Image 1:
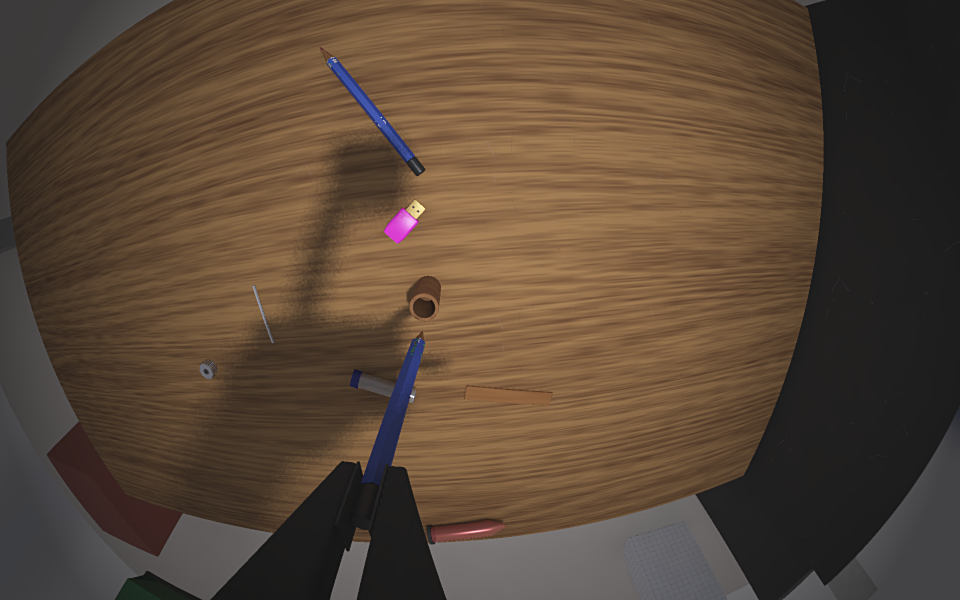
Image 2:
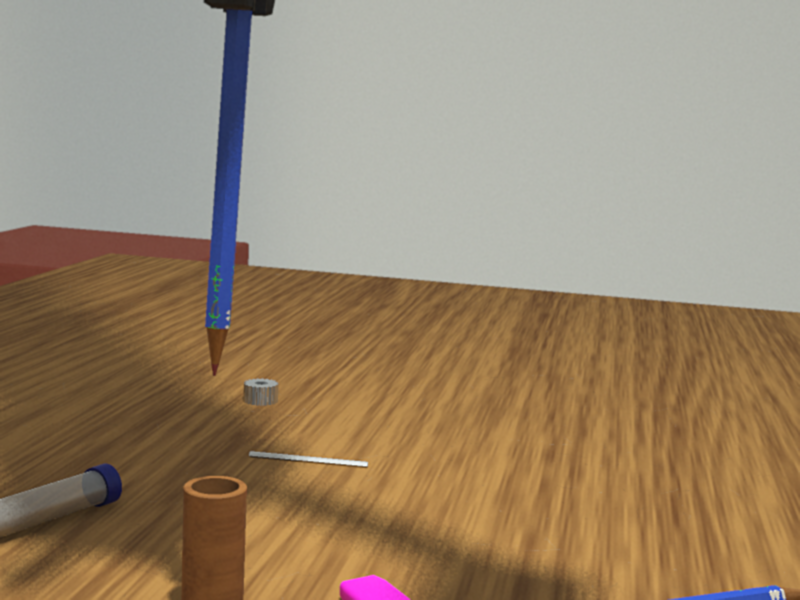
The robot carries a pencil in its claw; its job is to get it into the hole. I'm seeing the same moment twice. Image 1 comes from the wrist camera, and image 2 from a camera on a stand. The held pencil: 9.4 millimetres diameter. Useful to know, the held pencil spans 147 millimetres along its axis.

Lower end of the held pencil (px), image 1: [422, 332]
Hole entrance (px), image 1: [424, 307]
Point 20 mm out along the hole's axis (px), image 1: [421, 318]
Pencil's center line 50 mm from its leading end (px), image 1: [409, 371]
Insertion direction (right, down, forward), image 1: [-0.07, -0.35, 0.93]
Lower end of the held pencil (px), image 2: [214, 375]
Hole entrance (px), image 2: [215, 486]
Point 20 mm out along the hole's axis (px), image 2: [216, 432]
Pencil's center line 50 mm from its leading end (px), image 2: [223, 234]
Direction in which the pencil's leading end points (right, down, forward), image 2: [-0.09, 0.99, 0.13]
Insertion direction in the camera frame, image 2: [-0.05, 0.98, 0.18]
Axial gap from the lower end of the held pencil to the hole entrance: 42 mm
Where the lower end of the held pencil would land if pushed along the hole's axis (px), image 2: [211, 487]
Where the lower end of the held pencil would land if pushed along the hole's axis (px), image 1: [426, 308]
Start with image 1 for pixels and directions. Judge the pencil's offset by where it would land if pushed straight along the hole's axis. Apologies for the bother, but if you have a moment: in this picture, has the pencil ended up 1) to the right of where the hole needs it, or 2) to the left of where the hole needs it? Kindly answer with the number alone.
1
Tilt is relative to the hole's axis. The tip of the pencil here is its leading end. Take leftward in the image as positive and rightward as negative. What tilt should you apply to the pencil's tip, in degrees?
4°
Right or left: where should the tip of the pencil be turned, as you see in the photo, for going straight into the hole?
left
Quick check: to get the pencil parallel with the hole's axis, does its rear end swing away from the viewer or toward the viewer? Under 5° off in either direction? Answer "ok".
ok
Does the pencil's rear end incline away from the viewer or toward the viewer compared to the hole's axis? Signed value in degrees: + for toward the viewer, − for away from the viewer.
0
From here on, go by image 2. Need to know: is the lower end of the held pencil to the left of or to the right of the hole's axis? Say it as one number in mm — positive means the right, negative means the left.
-1
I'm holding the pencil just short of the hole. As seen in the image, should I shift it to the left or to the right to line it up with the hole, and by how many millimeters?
To the right, 1 mm
